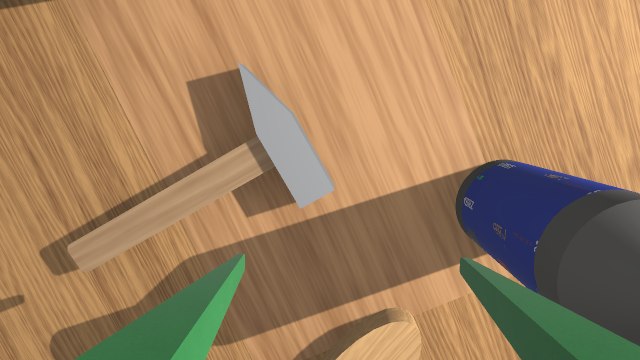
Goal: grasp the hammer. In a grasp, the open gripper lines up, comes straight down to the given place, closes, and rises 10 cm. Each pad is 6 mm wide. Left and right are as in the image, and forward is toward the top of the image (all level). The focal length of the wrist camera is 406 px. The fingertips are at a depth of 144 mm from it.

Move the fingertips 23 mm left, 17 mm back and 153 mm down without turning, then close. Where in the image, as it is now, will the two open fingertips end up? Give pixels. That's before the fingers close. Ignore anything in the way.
[255, 207] and [359, 208]

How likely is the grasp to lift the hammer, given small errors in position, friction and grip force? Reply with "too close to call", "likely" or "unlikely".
unlikely
